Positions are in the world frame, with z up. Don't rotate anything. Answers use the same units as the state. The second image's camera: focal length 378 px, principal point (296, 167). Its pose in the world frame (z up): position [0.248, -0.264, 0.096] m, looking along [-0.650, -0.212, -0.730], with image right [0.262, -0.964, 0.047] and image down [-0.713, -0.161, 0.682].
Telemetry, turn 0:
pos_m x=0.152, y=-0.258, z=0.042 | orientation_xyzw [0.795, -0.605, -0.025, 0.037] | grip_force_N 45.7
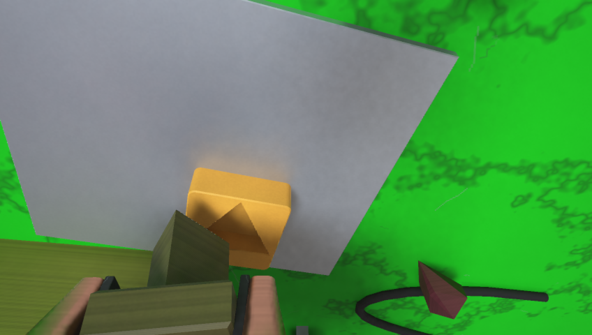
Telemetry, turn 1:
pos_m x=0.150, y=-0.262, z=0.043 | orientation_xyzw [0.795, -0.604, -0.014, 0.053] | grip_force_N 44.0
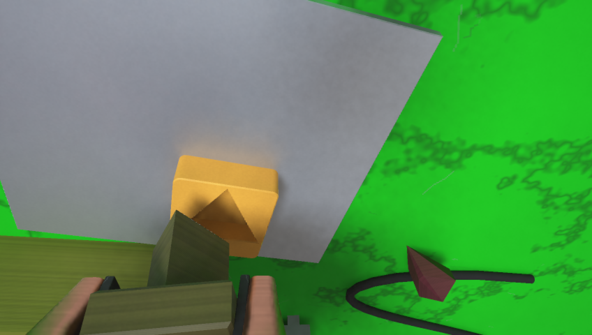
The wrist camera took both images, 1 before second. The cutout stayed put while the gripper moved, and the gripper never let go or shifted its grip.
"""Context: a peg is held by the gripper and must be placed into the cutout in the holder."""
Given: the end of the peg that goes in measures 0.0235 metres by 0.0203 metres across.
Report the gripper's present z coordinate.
0.043 m
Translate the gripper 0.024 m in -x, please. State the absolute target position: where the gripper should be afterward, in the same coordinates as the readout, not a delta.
x=0.126, y=-0.262, z=0.043
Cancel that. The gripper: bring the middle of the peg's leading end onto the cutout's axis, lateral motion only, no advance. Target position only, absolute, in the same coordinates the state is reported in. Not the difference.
x=0.143, y=-0.272, z=0.043
